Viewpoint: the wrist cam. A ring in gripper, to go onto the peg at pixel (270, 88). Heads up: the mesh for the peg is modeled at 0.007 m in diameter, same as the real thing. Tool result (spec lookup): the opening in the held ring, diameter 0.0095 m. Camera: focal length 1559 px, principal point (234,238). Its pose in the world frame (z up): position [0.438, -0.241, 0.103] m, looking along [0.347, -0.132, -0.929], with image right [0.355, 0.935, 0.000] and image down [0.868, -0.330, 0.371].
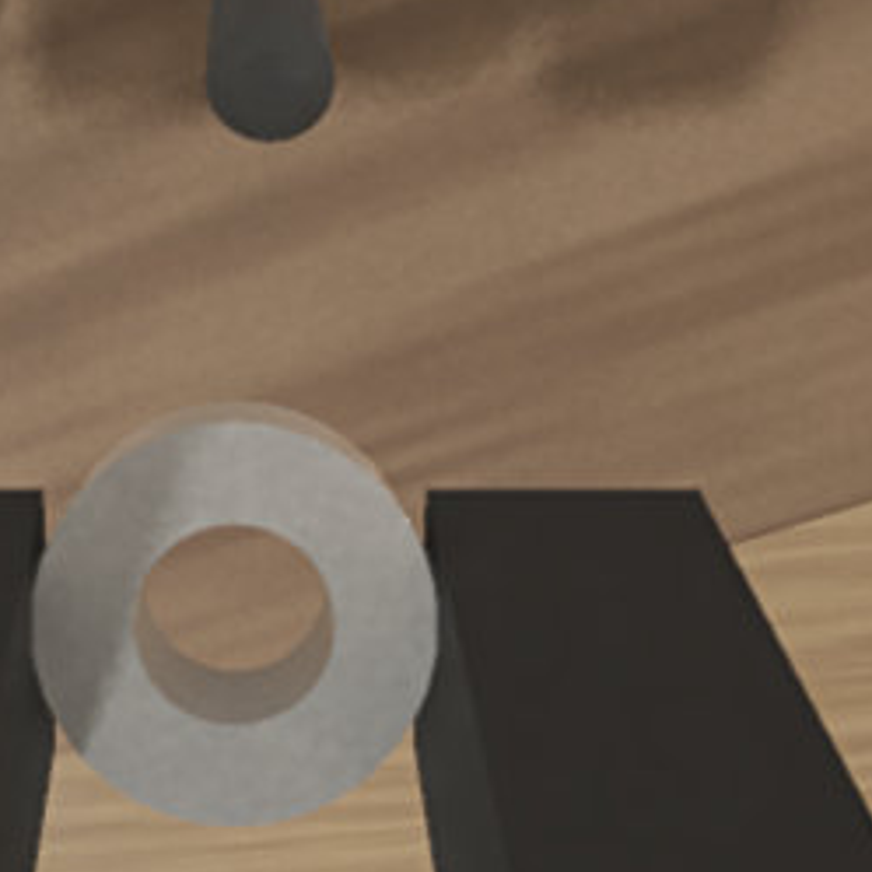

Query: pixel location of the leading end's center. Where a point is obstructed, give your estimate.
(235,581)

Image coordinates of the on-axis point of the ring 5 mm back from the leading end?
(234,604)

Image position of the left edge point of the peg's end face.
(233,89)

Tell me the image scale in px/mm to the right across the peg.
18.9

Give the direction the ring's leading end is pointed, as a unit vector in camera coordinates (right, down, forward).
[0.01, -0.01, 1.00]

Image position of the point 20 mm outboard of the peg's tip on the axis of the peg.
(281,225)

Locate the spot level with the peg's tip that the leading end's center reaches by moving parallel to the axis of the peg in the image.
(235,478)

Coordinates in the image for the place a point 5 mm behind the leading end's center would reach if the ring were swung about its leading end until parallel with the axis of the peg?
(235,639)

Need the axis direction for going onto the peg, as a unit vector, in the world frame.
[0.00, 0.00, -1.00]

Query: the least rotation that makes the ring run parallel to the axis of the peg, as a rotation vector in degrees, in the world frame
[7, 20, 0]

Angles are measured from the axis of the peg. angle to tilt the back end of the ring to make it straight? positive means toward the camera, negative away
-21°

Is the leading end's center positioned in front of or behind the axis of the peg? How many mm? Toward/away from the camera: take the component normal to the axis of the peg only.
Behind, 24 mm

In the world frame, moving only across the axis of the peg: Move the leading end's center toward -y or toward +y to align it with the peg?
+y

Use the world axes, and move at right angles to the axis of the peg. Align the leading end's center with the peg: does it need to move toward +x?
No

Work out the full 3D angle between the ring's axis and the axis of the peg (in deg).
21°
